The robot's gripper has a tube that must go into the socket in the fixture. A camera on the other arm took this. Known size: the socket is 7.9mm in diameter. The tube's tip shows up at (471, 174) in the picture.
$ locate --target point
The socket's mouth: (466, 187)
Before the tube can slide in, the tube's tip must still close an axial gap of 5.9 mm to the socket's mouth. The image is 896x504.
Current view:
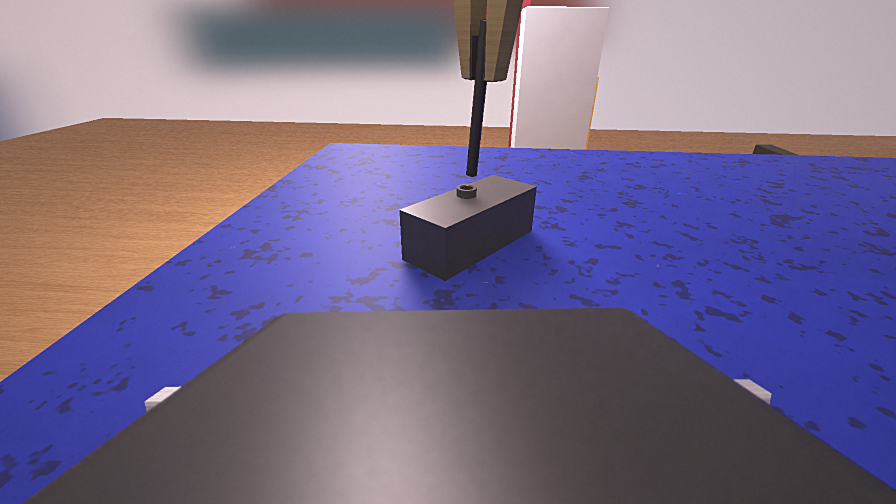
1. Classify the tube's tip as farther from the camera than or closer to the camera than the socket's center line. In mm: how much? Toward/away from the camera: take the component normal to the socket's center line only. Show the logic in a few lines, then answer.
Leading end at (471, 174), socket at (466, 187)
Gap along the axis ≈ 5.9 mm
Pushed straight in, it lands at (471, 183)
Its miss has a component of 3.8 px farther from the camera
Scale that way ≈ 0.54 px/mm
Offset = 3.8 / 0.54 = 7.0 mm
So: farther, 7.0 mm
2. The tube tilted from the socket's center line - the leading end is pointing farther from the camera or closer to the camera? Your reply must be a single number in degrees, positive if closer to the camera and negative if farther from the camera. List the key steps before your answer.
If it were straight, the tube would be seen about 72° from end-on
It's seen about 67° from end-on
Its rear end leans 72 - 67 = 5° closer to the camera, so its leading end points farther from the camera
So: -5
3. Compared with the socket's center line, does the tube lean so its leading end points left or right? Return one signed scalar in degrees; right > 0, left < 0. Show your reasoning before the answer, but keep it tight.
Leading end at (471, 174)
50 mm back along its center line: (480, 89)
If it were straight, that would be at (474, 87)
The difference has a component of 5.4 px right
At about 1.81 px/mm, that's 5.4 / 1.81 = 3.0 mm
Its rear end leans asin(3.0 / 50) = 3° that way, so its leading end points left
So: -3
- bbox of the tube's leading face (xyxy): [465, 172, 476, 176]
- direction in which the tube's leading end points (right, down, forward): [-0.06, 0.82, 0.57]
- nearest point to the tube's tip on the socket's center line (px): (467, 178)
